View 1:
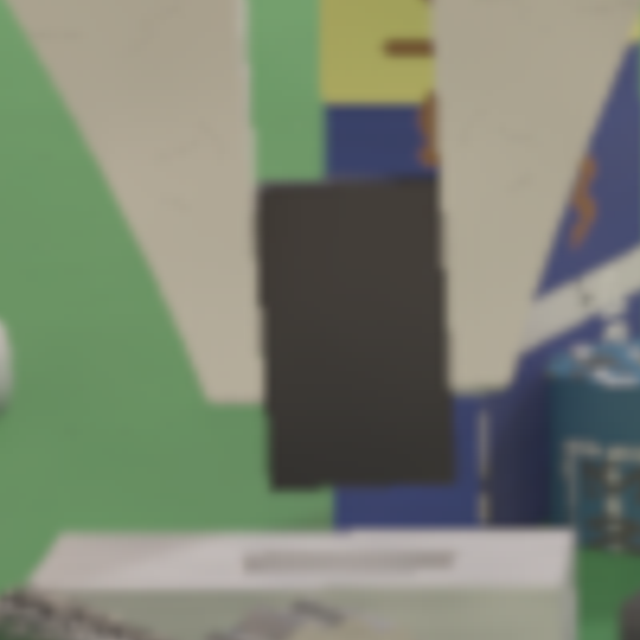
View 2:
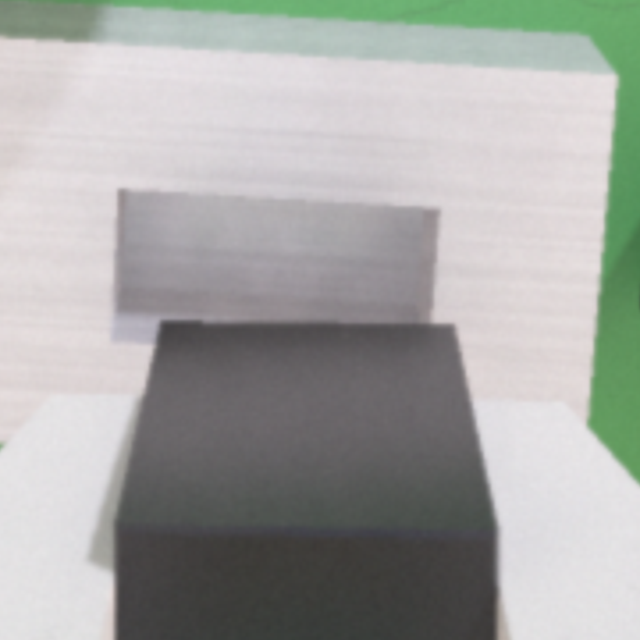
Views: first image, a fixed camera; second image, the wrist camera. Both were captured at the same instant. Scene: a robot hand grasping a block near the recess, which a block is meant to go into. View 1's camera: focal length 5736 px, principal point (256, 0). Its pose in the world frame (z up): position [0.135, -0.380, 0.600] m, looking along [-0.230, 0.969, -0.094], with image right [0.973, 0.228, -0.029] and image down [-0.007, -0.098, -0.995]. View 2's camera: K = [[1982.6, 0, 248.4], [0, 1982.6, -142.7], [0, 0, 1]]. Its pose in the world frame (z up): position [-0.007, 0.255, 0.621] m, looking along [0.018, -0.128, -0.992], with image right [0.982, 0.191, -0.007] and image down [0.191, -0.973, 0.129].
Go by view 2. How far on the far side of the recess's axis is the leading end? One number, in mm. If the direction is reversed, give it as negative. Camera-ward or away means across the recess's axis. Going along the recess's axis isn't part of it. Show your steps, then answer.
View 2: leading end at (306, 379), recess at (274, 275)
View 1: leading end at (363, 483), recess at (346, 561)
Let g be the gap along the axis, d the offset away from view 2's camera, and s the offset to the right in view 2
s ≈ 2.0 mm
In view 2 it looks 6.9 mm out along the axis: 0.33 g + 0.94 d - 0.02 s = 6.9
In view 1 it looks 8.1 mm out along the axis: 0.98 g - 0.19 d = 8.1
Solving: g = 9.1 mm, d = 4.2 mm
Final answer: 4.2
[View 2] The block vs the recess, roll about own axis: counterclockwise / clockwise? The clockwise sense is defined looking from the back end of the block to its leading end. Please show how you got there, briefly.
Across its leading end, its midline runs from (160, 377) to (454, 381)
Matched to the recess, that would run from (160, 369) to (453, 389)
So it's rolled about 3° counterclockwise
Final answer: Counterclockwise
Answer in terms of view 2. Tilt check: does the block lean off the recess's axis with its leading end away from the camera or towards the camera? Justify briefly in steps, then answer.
Leading end at (306, 379)
30 mm back along its center line: (305, 585)
If it were straight, that would be at (319, 600)
The difference has a component of 15.2 px towards the camera
At about 17.89 px/mm, that's 15.2 / 17.89 = 0.8 mm
Its back end leans asin(0.8 / 30) = 2° that way, so its leading end points away from the camera
Final answer: Away
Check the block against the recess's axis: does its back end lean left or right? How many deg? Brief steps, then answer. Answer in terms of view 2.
Leading end at (306, 379)
30 mm back along its center line: (305, 585)
If it were straight, that would be at (319, 600)
The difference has a component of 13.4 px left
At about 18.95 px/mm, that's 13.4 / 18.95 = 0.7 mm
Its back end leans asin(0.7 / 30) = 1° that way, so its leading end points right
Final answer: Left, 1°
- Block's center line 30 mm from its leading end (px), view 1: (349, 201)
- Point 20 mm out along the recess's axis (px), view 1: (341, 375)
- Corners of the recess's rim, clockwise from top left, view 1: (243, 552), (458, 549), (451, 570), (232, 573)
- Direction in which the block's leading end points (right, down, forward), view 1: [0.05, 1.00, 0.07]
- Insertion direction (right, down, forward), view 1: [0.03, 1.00, 0.09]
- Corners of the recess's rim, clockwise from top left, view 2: (117, 188), (440, 208), (428, 361), (109, 342)
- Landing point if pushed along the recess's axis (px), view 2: (304, 330)
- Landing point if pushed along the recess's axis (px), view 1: (366, 568)
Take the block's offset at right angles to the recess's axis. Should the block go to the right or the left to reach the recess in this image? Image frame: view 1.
The left
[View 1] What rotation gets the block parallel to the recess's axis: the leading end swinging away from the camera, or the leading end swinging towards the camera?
Away
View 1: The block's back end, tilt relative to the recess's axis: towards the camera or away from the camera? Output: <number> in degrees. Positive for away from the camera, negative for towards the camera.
2
